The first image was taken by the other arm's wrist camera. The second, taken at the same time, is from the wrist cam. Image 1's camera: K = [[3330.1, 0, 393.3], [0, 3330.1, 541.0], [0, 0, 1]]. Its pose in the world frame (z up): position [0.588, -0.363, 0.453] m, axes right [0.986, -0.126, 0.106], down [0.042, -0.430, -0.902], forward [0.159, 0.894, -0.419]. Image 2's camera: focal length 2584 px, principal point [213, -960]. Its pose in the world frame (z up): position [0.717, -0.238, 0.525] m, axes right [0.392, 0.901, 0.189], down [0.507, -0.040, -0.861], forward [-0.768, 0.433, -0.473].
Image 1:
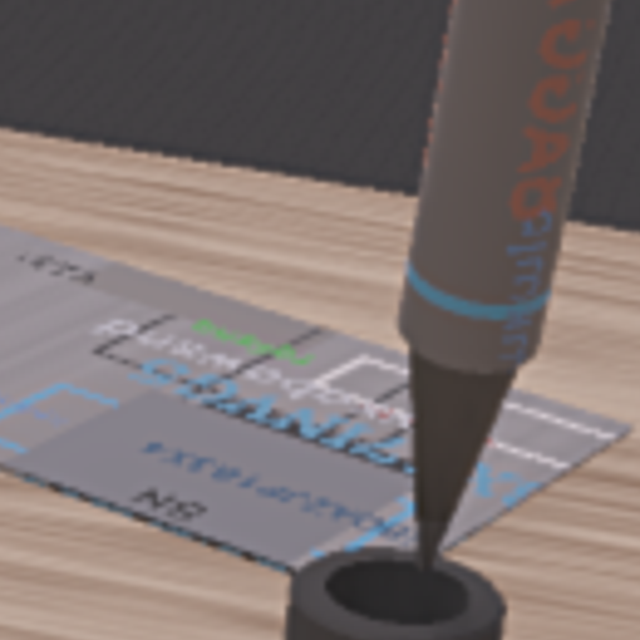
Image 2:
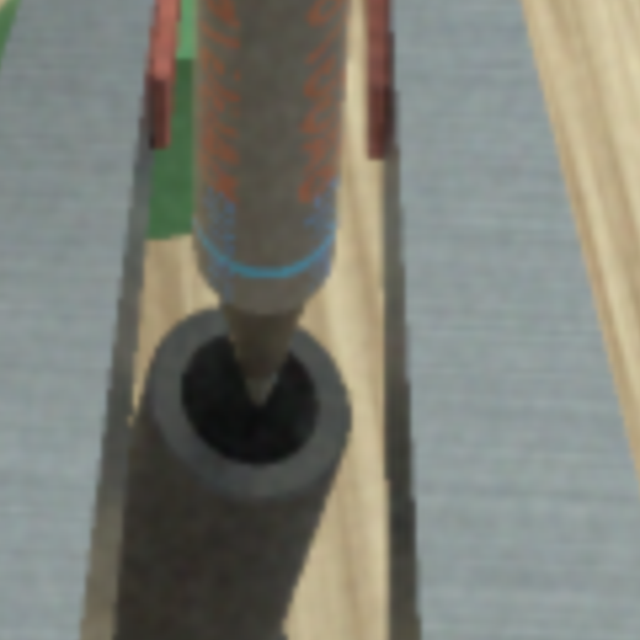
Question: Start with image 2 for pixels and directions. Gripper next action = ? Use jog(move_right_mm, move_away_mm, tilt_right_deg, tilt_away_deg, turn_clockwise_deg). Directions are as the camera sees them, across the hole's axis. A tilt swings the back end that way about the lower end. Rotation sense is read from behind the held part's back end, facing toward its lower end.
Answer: jog(-0.6, 1.4, 8, 8, 0)
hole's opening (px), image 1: [398, 591]
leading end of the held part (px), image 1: [423, 566]
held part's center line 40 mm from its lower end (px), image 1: [522, 52]
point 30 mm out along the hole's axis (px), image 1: [447, 179]
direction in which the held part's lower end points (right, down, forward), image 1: [-0.15, 0.80, 0.59]
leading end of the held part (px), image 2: [258, 398]
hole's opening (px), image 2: [249, 397]
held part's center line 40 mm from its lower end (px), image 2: [271, 57]
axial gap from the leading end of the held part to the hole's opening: 2.2 mm
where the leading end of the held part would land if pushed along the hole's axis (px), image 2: [252, 417]
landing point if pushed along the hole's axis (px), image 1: [420, 595]
